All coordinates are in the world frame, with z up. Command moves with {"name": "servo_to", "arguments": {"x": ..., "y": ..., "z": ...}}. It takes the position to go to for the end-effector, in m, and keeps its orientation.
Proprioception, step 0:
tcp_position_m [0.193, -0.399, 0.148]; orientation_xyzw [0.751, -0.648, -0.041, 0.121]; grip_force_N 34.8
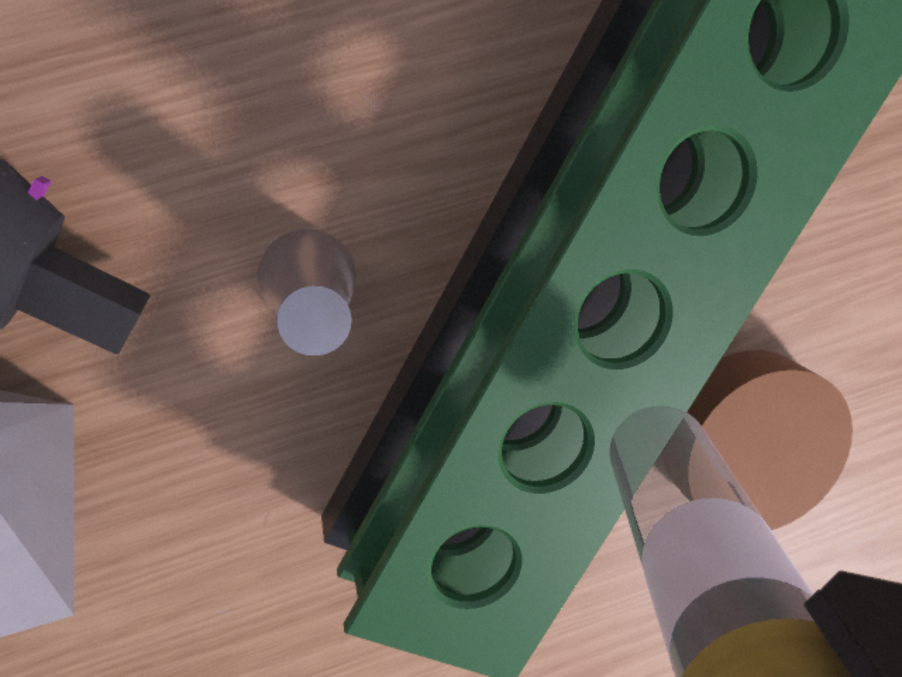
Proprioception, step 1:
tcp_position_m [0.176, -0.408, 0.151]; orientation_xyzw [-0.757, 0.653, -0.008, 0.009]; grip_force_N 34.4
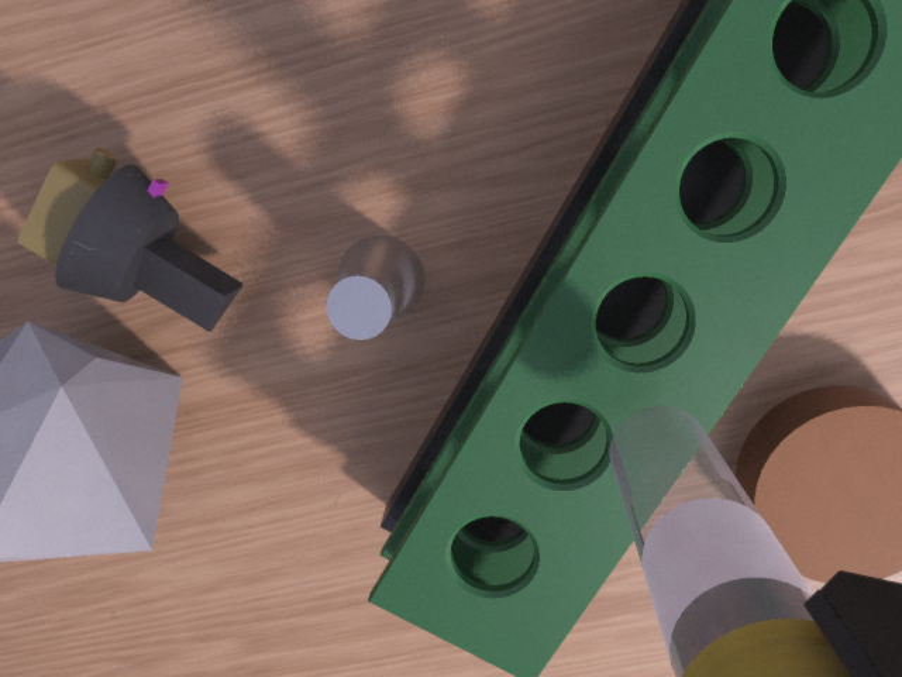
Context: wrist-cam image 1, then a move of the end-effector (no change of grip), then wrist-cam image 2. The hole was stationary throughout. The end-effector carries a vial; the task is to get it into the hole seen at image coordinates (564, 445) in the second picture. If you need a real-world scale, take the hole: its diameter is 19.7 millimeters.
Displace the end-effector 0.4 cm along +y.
{"name": "servo_to", "arguments": {"x": 0.176, "y": -0.404, "z": 0.151}}
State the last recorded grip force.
34.4 N
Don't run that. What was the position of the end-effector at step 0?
[0.193, -0.399, 0.148]
